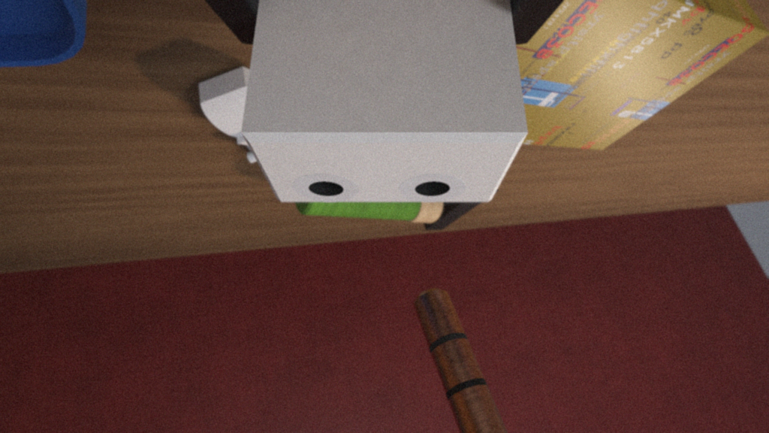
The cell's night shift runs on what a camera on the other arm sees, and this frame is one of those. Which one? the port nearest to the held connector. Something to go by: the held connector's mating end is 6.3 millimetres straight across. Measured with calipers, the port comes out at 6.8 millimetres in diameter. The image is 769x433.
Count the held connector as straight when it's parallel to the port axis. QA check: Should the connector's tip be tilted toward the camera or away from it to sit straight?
The tip should be tilted 17° toward the camera.

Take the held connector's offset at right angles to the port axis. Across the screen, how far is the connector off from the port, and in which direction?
1.4 mm to the left

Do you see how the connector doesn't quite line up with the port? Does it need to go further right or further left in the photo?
It needs to go further right.

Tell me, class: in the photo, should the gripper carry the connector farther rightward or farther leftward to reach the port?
It should carry it farther rightward.

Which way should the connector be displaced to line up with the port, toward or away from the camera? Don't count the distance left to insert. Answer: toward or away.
away

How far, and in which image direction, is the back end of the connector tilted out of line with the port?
18° to the right

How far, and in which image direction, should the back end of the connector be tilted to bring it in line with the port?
18° to the left
